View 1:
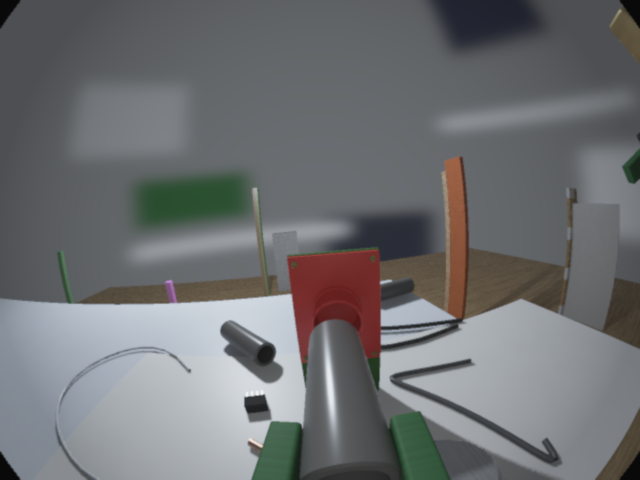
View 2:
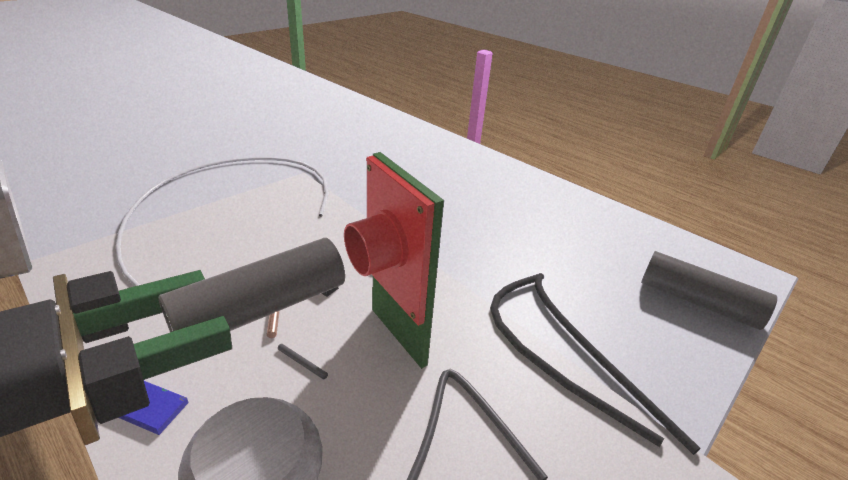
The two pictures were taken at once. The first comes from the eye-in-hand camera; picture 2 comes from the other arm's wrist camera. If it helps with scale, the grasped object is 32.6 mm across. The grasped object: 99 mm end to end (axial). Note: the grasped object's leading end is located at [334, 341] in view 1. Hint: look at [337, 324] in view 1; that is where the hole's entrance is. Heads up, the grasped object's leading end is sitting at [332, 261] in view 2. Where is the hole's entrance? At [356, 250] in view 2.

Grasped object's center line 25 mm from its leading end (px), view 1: [337, 363]
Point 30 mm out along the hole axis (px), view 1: [338, 346]
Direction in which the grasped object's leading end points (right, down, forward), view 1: [0.00, -0.11, 0.99]
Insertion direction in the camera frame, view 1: [0.05, -0.11, 0.99]
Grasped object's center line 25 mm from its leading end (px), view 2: [296, 275]
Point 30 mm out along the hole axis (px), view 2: [313, 264]
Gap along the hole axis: 16.0 mm
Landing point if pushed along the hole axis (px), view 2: [354, 253]
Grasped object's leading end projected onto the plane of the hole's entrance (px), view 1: [334, 330]
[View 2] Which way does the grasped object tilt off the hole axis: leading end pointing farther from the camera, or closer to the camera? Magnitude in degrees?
2 degrees farther
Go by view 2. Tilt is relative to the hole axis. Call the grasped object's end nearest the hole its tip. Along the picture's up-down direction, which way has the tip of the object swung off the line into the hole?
Upward
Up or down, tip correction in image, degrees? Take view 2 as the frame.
Down 2°
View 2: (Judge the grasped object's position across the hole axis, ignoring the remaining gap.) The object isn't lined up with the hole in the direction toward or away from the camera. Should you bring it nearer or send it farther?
Nearer
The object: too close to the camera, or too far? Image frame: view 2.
Too far
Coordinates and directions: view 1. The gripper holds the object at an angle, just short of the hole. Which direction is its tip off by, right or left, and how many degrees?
Left, 3 degrees
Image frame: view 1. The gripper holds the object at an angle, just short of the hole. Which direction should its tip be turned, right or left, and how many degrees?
Right, 3 degrees
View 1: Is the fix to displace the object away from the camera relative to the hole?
No
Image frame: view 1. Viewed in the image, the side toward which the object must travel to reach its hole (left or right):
Right
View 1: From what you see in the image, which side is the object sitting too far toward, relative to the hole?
The left
